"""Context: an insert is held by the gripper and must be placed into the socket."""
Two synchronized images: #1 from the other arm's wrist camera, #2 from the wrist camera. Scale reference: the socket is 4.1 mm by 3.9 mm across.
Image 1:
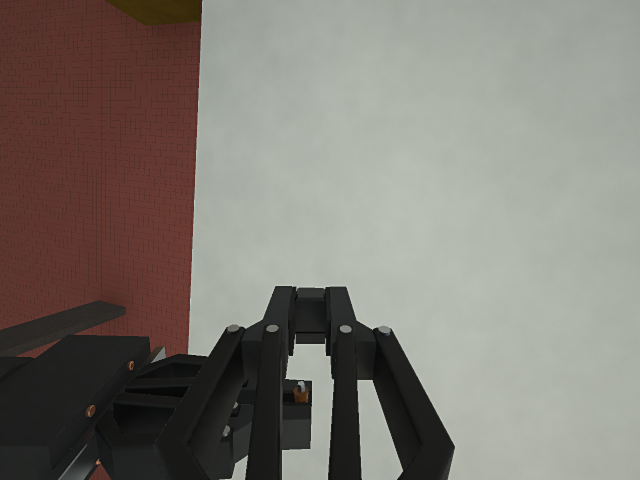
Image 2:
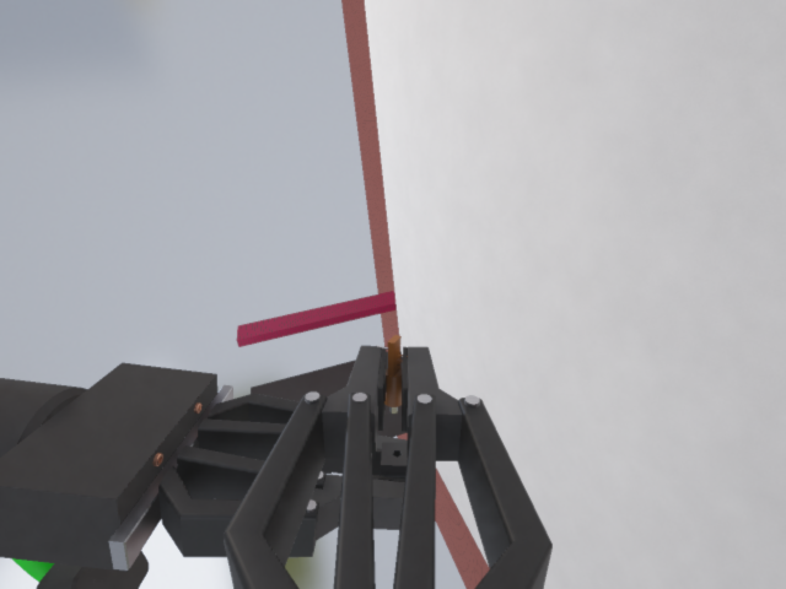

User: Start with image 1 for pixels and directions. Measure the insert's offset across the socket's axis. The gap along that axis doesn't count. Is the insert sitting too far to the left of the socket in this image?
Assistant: Yes

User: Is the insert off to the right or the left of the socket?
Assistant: It's off to the left.

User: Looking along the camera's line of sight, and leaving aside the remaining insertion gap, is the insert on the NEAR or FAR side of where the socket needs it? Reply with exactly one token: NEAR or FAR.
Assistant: NEAR

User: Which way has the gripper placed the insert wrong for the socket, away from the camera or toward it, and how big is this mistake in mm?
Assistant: Toward the camera, 1 mm.
